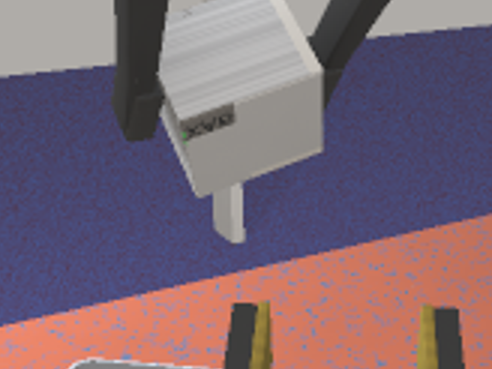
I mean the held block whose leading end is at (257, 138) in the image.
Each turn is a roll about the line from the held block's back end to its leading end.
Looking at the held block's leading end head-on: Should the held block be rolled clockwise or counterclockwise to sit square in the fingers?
Clockwise
